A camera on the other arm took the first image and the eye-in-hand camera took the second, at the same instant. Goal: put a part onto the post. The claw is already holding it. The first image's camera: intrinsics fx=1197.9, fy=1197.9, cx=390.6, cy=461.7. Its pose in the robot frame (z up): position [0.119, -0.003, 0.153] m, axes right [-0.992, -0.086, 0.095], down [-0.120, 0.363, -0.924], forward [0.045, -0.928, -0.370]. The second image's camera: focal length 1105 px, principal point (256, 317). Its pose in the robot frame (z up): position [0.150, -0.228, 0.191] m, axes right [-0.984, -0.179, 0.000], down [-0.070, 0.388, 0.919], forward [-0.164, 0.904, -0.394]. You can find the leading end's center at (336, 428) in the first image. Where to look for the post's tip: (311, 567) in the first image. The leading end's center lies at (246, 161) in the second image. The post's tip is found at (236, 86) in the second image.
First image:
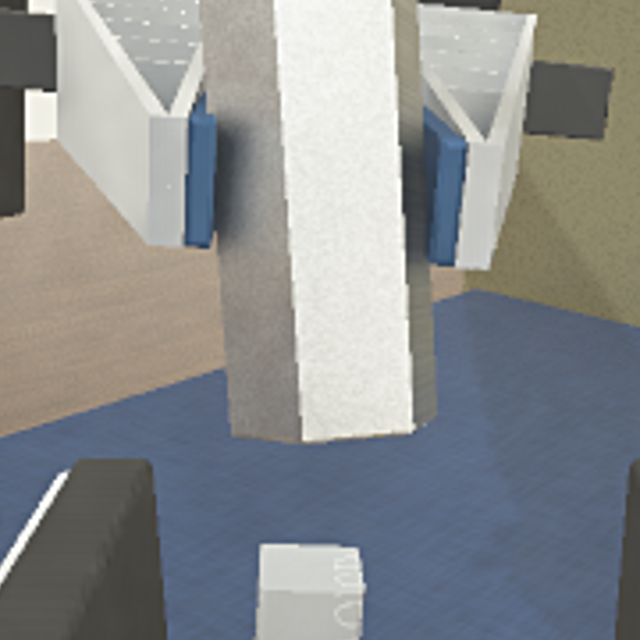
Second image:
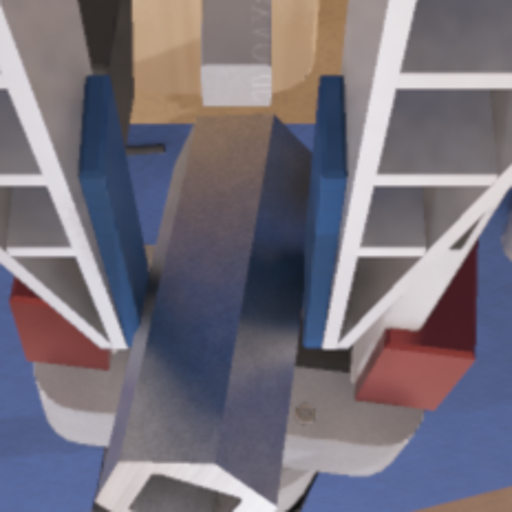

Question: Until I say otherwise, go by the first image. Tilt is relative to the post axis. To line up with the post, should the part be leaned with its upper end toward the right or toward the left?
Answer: Its upper end should be leaned toward the right.
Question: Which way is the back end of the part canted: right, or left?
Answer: It's canted left.
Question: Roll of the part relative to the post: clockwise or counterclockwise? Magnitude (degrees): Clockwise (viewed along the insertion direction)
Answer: 20.0° clockwise
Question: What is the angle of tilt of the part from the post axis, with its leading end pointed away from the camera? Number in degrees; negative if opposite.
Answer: -13.3
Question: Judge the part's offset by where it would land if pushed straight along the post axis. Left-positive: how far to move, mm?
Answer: 1.3 mm
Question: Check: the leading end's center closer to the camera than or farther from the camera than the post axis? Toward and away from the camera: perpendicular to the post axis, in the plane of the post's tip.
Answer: farther
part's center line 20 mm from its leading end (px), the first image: (323, 205)
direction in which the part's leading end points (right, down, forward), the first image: [0.05, 0.99, 0.15]
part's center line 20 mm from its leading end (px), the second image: (225, 280)
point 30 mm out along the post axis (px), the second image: (234, 285)
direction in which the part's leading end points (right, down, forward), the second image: [0.12, -0.79, 0.60]
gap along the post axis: 13.2 mm
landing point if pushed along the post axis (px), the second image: (247, 77)
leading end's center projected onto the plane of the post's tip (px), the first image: (326, 558)
